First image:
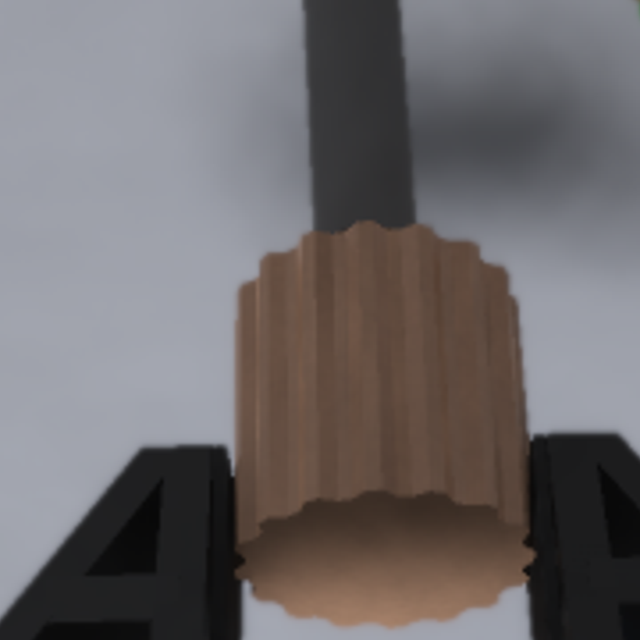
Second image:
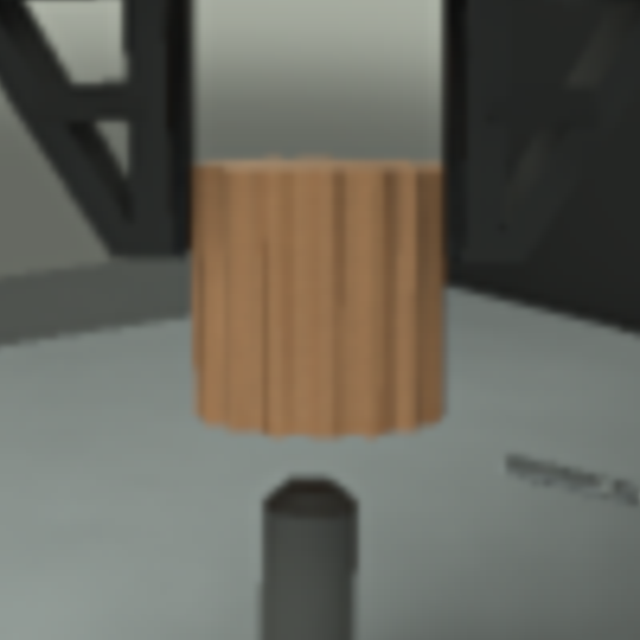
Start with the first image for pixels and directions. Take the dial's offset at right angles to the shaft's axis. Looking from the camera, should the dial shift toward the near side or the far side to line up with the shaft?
Far side
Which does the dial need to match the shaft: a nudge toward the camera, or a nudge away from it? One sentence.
It needs a nudge away from the camera.
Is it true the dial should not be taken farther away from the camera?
No
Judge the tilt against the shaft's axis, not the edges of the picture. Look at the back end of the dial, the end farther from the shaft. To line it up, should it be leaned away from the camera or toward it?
Away
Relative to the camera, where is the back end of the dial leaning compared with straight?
Toward the camera
